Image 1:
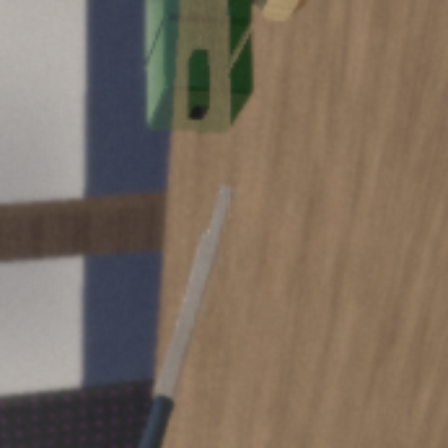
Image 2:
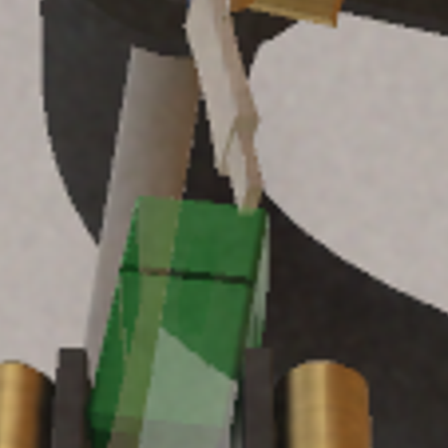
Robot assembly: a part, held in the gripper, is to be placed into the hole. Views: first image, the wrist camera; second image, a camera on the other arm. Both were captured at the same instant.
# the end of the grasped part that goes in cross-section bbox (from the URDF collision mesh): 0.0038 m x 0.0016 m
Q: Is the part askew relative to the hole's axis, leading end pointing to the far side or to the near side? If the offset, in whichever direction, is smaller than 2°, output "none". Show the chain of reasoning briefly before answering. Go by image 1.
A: If it were straight, the part would be seen about 72° from end-on
It's seen about 69° from end-on
Its rear end leans 72 - 69 = 3° to the near side, so its leading end points to the far side
Answer: far side
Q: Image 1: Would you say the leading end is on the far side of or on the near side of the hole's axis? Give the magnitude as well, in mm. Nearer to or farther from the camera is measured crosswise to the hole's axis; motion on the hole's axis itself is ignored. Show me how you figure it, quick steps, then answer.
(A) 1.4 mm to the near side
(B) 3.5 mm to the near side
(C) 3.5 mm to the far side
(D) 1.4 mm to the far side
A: Image 1: leading end at (228, 192), hole at (198, 112)
Image 2: leading end at (251, 199), hole at (203, 255)
Let g be the gap along the axis, d the offset away from image 1's camera, and s the offset to the right in image 1
s ≈ 3.6 mm
In image 1 it looks 9.2 mm out along the axis: 0.93 g + 0.36 d = 9.2
In image 2 it looks 5.8 mm out along the axis: 0.74 g + 0.67 d - 0.05 s = 5.8
Solving: g = 11.2 mm, d = -3.5 mm
Answer: B
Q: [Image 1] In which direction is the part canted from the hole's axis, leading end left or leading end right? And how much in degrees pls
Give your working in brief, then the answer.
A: Leading end at (228, 192)
30 mm back along its center line: (158, 422)
If it were straight, that would be at (230, 434)
The difference has a component of 71.7 px left
At about 7.93 px/mm, that's 71.7 / 7.93 = 9.0 mm
Its rear end leans asin(9.0 / 30) = 17° that way, so its leading end points right
Answer: 17° right
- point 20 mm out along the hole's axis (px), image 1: (200, 271)
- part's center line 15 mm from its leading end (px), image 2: (224, 86)
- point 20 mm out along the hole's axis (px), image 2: (235, 94)
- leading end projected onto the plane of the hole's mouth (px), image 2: (234, 293)
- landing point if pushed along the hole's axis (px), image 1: (227, 99)
